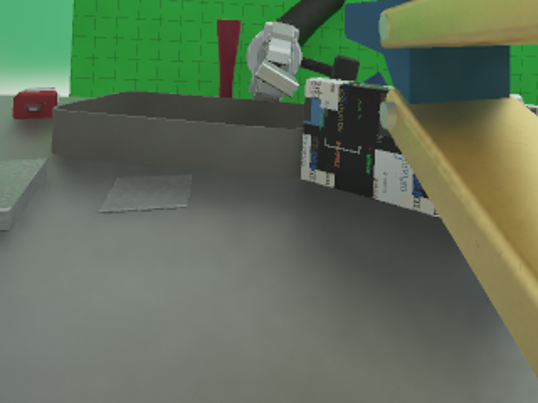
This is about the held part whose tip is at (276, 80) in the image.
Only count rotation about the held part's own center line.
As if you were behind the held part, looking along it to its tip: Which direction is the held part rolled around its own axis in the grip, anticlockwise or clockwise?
Anticlockwise

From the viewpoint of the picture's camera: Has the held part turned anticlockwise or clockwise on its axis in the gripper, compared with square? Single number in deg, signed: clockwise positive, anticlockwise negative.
19

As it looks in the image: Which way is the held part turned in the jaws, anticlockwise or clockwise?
Clockwise
